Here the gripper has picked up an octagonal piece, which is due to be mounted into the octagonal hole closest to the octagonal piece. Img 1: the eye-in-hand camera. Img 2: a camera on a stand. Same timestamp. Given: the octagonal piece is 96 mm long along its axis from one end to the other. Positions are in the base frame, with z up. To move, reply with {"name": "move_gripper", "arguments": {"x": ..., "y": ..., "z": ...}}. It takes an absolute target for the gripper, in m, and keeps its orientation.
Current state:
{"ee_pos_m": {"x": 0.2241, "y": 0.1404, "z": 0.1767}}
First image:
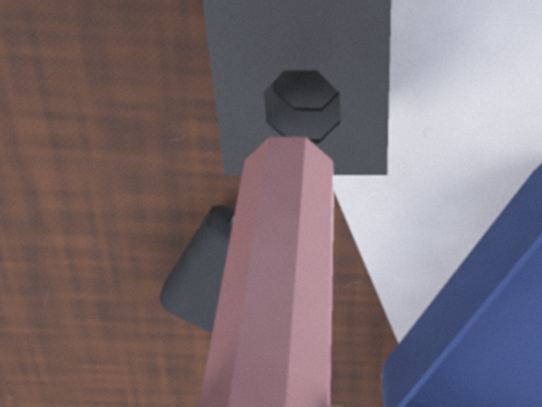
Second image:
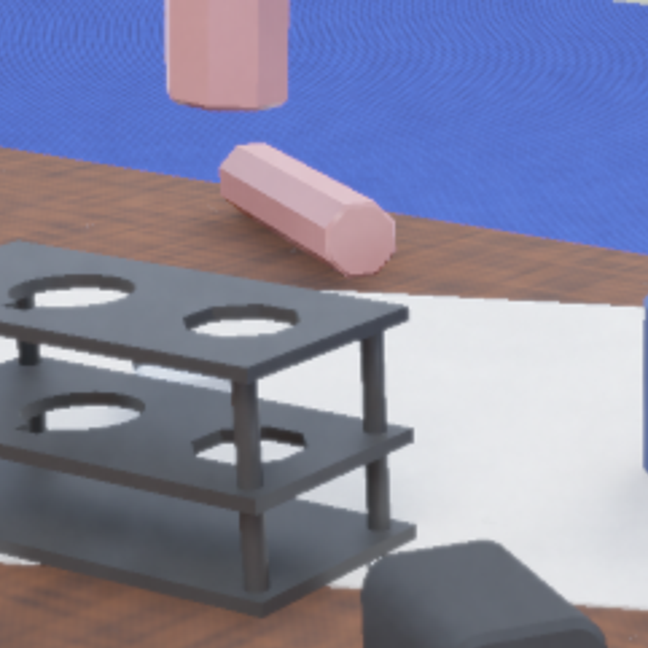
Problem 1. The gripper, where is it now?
{"x": 0.2241, "y": 0.1404, "z": 0.1767}
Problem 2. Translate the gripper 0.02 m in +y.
{"name": "move_gripper", "arguments": {"x": 0.2241, "y": 0.1604, "z": 0.1767}}
